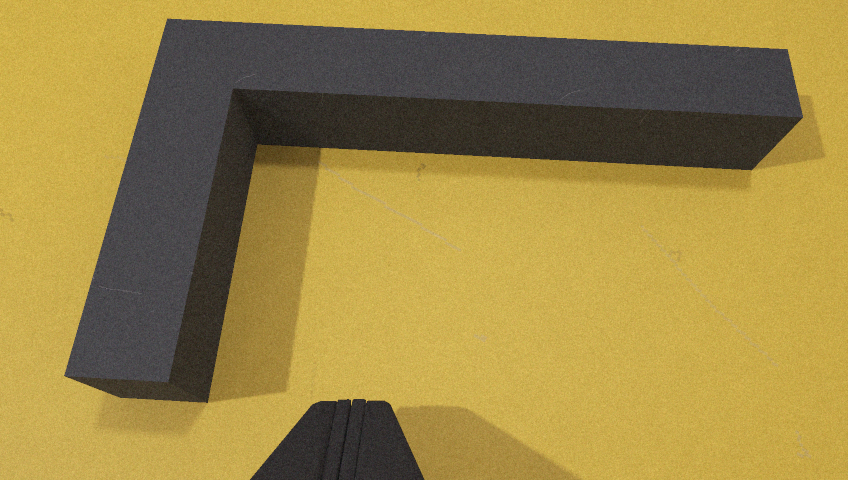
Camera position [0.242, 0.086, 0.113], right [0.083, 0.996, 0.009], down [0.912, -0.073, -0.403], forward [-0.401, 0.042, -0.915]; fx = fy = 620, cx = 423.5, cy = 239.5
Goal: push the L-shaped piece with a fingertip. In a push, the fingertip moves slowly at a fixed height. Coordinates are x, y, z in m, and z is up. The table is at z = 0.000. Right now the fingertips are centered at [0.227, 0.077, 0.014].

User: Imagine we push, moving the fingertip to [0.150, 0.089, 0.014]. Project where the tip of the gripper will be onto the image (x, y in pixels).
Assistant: [396, 23]

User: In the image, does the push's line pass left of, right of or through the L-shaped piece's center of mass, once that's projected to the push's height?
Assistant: Through it

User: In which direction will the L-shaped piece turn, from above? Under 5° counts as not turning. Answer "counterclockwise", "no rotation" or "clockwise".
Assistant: no rotation
